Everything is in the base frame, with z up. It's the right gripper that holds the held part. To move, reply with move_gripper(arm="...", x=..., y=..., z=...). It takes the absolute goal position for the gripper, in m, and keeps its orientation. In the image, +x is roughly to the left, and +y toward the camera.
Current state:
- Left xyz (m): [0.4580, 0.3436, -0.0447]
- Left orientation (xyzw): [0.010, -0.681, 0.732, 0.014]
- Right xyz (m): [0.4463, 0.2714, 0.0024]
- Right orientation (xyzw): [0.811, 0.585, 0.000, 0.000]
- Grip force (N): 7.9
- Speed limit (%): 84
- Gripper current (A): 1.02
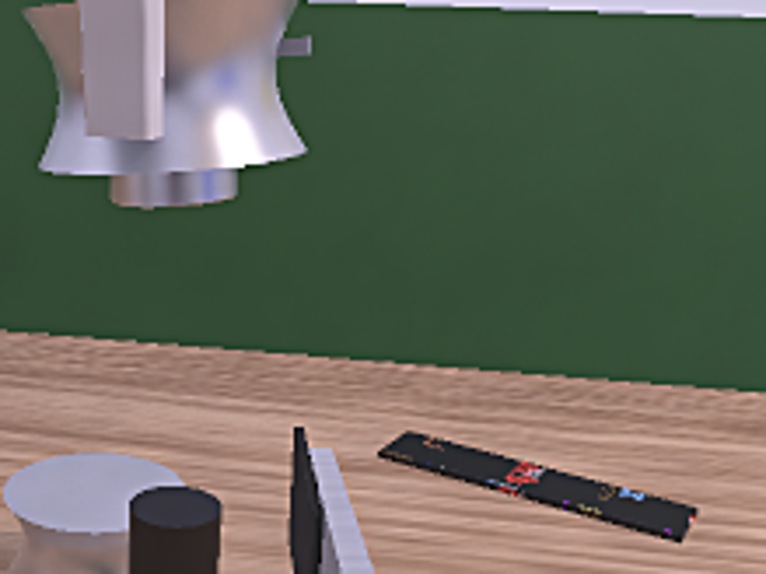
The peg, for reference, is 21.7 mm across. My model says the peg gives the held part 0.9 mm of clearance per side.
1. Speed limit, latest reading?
84%
